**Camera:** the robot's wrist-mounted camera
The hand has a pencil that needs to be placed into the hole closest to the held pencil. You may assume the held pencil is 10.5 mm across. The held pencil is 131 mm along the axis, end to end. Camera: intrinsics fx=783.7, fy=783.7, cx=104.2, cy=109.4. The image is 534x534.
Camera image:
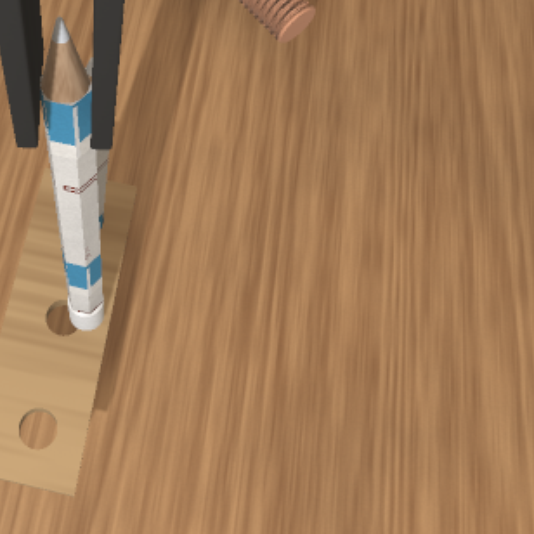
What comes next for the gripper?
Swing the pencil's rear end 3° right and 7° down in the image, pivoting on its bottom. Move the pencil 6.9 mm left. Then slide it straight in.
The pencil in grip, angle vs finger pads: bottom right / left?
right
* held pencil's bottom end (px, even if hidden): [87, 314]
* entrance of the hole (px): [64, 317]
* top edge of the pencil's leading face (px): [87, 301]
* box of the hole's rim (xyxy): [45, 299, 82, 335]
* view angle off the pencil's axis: 21°
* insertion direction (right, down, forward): [-0.03, 0.48, 0.87]
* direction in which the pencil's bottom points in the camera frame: [0.02, 0.58, 0.81]
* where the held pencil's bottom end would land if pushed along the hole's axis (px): [86, 316]
